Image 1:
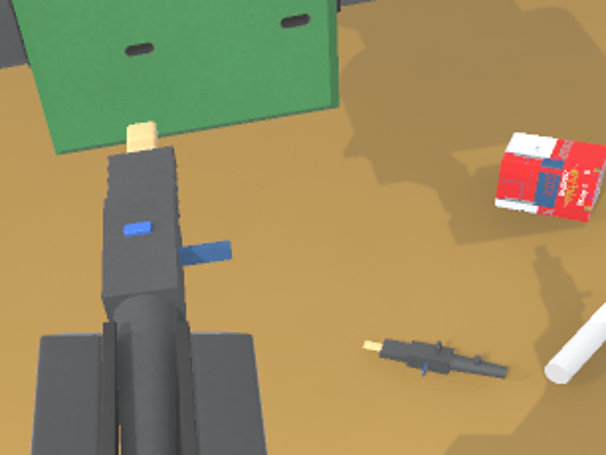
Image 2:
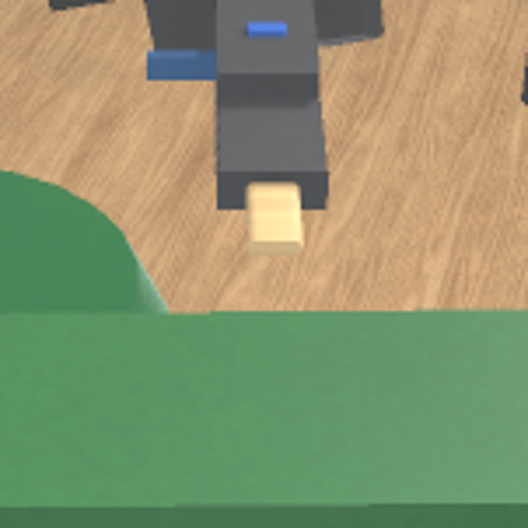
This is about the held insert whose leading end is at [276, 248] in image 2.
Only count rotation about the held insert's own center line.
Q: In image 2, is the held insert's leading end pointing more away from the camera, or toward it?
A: toward
